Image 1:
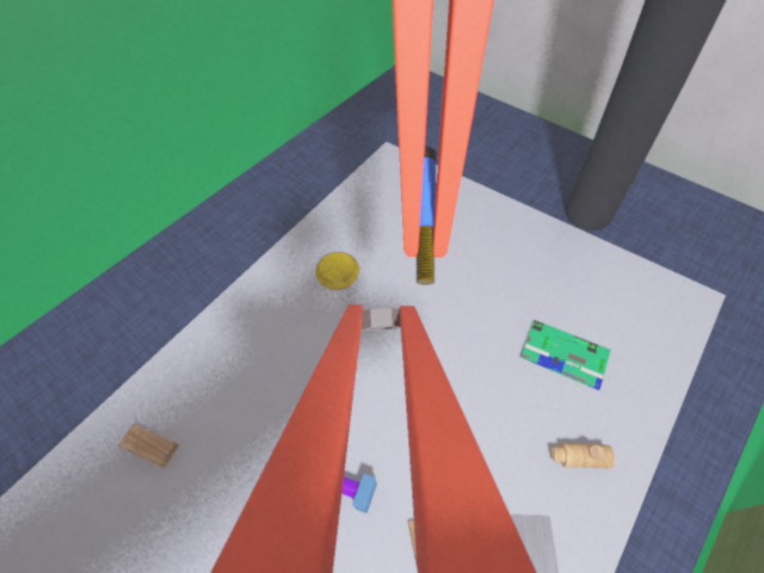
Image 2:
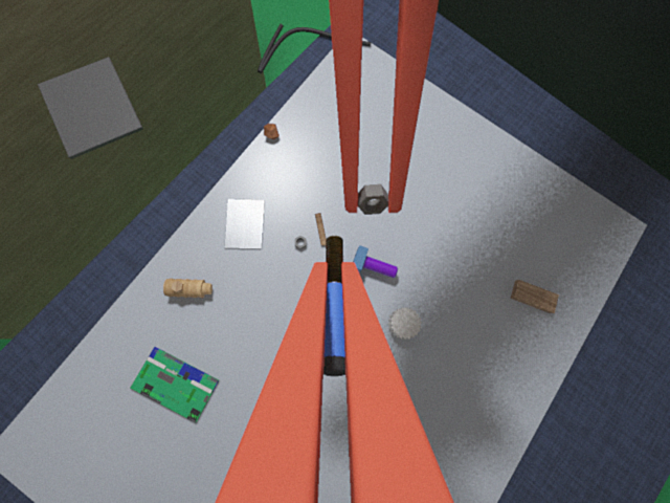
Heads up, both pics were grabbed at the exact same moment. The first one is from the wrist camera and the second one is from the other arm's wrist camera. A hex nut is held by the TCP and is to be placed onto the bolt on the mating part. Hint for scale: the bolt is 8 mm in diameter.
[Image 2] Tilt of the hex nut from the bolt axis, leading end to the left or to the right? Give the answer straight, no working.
right

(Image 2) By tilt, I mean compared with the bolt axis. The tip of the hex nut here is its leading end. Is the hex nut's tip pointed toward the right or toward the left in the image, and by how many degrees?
Toward the right, 5°

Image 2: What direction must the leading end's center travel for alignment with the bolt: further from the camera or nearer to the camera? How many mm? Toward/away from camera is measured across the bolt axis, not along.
6.4 mm further

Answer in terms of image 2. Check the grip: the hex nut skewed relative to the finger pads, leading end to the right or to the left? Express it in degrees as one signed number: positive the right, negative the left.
5

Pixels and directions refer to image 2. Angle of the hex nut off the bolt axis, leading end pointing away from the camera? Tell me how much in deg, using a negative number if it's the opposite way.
-3

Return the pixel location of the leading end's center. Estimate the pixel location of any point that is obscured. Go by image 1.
x=380, y=310

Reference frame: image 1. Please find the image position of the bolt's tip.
x=425, y=282

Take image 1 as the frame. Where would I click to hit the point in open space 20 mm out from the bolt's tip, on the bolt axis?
x=425, y=333

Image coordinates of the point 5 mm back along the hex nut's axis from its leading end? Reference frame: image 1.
x=381, y=323

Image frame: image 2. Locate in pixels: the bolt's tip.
x=334, y=239

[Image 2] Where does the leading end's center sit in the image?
x=373, y=205

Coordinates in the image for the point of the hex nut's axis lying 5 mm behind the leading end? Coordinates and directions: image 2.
x=372, y=197

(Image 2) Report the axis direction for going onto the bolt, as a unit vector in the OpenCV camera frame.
[0.00, 0.86, -0.51]

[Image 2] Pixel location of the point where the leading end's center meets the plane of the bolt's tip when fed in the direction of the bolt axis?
x=375, y=230

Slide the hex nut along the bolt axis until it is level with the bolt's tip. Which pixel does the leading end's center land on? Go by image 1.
x=381, y=276
